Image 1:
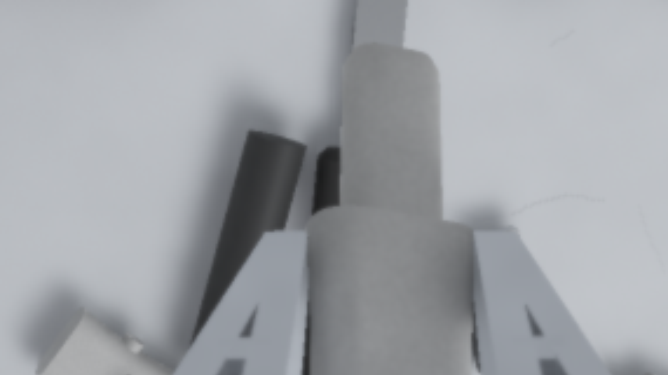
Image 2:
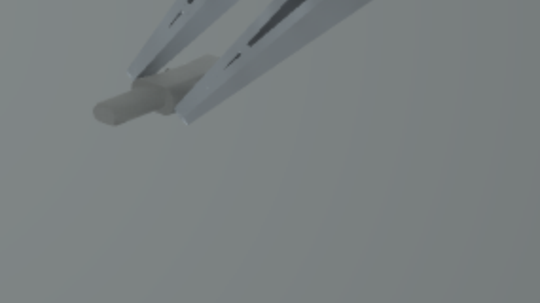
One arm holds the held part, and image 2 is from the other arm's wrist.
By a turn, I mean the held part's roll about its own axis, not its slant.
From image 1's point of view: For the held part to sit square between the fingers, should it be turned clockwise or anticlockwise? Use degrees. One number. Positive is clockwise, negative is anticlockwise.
-21
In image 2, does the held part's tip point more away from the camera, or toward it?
toward
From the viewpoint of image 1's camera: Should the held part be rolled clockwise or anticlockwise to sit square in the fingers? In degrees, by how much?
anticlockwise, 21°
